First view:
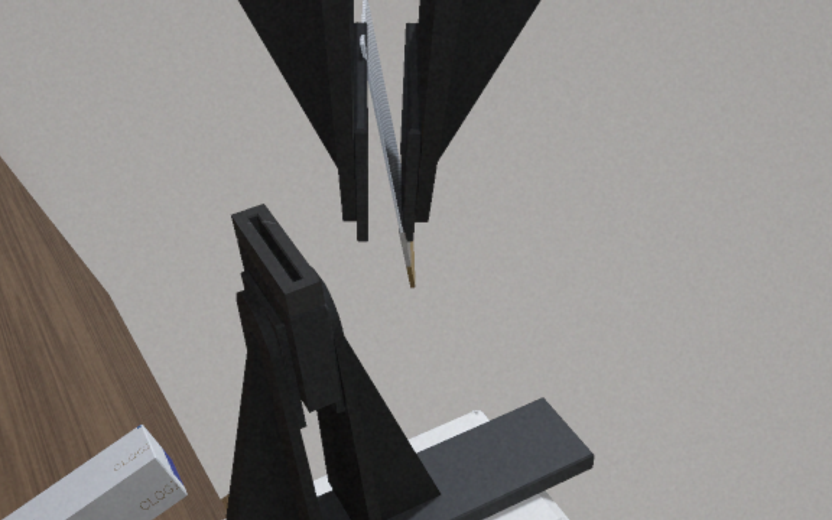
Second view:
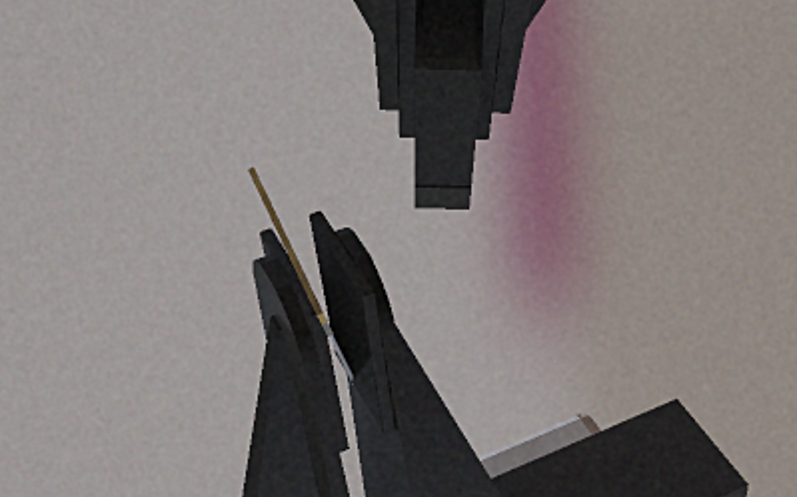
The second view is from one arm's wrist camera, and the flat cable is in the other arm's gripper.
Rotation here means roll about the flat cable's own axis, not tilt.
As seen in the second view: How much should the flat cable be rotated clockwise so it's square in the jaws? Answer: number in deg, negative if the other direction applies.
1
